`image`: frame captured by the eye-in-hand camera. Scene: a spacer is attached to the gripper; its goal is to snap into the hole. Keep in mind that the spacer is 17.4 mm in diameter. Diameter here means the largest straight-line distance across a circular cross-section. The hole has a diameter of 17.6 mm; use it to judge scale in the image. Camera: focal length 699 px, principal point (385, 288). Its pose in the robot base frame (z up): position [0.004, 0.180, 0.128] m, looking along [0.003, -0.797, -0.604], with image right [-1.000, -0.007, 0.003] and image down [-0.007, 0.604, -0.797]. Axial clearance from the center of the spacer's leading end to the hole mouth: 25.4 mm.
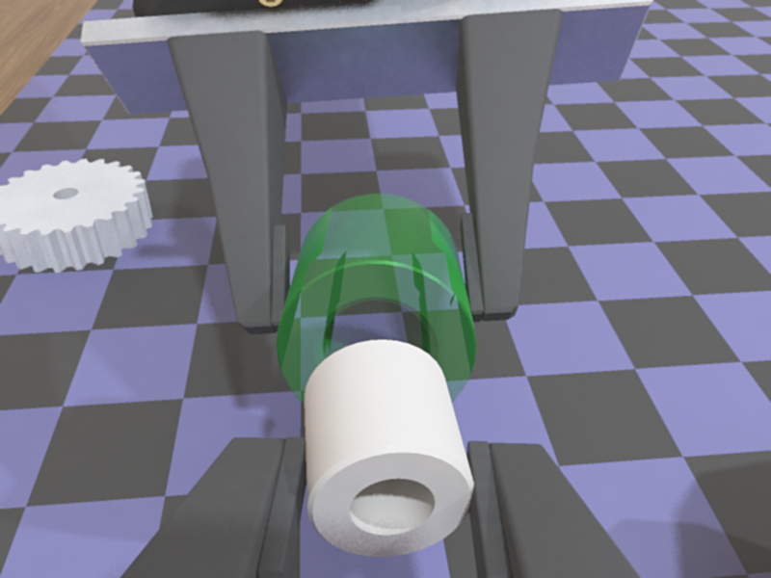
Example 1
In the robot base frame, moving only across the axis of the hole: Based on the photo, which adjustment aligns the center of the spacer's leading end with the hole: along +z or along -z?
-z
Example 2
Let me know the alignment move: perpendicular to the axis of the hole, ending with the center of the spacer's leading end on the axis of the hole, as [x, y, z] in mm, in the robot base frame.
[0.4, 1.8, -9.4]
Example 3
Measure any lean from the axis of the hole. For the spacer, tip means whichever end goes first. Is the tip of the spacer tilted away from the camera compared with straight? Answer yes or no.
no
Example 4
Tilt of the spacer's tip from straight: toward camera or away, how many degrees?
Toward, 8°
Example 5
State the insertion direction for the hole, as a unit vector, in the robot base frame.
[0.00, -0.98, -0.18]
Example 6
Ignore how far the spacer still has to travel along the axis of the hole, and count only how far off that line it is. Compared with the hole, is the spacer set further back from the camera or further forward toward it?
Further forward
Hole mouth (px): (376, 352)
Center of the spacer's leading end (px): (375, 395)
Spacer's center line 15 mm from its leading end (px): (390, 493)
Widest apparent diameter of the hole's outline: 109 px
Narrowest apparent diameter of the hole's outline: 92 px
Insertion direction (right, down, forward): [0.01, -0.45, 0.89]
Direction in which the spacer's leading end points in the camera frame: [-0.11, -0.56, 0.82]
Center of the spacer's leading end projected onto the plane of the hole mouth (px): (378, 300)
